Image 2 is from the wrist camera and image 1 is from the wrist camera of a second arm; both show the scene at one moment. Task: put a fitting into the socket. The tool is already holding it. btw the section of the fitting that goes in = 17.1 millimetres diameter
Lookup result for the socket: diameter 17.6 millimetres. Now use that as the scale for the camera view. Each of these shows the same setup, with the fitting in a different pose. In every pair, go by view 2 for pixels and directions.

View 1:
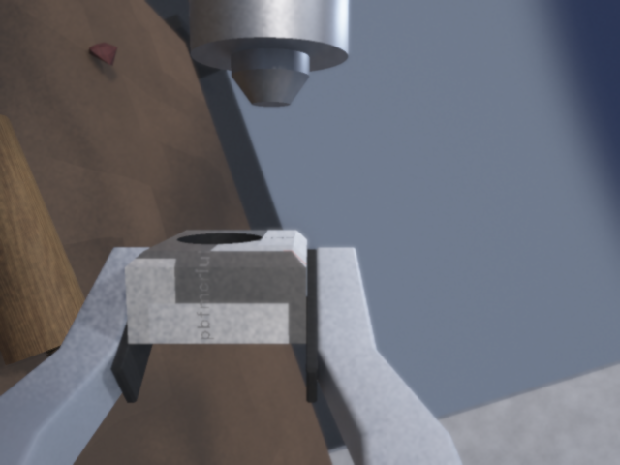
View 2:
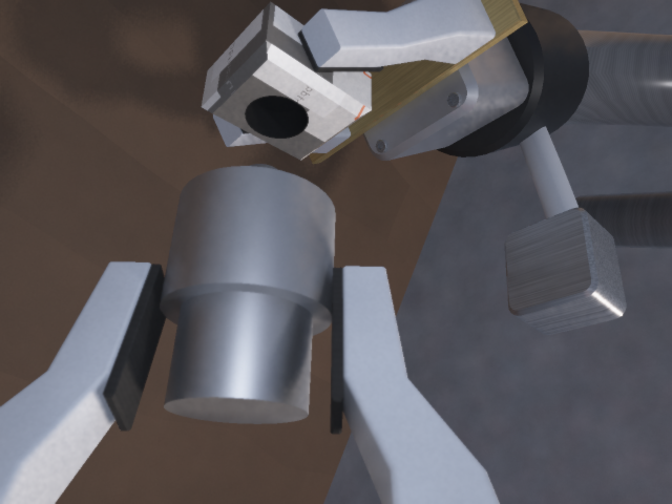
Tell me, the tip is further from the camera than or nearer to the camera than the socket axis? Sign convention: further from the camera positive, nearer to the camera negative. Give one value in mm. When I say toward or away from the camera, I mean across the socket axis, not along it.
-13

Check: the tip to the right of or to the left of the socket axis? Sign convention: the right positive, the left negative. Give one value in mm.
-2

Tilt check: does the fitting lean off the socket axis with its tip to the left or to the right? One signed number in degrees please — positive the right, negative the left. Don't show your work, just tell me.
0

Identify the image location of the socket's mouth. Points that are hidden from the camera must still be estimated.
(276, 118)

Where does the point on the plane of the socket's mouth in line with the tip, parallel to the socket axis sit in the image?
(271, 81)

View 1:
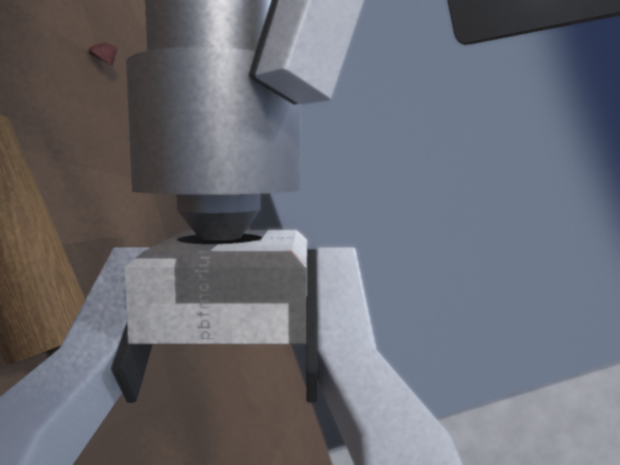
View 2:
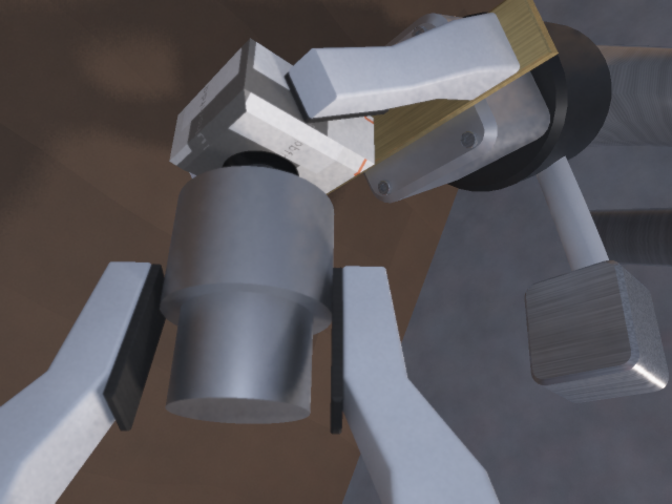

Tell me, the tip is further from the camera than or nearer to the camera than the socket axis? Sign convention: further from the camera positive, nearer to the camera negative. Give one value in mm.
0

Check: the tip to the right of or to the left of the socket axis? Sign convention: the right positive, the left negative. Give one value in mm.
0

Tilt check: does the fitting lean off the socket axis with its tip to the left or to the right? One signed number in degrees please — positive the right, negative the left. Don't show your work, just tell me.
0

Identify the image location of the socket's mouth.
(260, 174)

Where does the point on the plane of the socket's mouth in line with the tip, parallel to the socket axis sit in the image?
(260, 174)
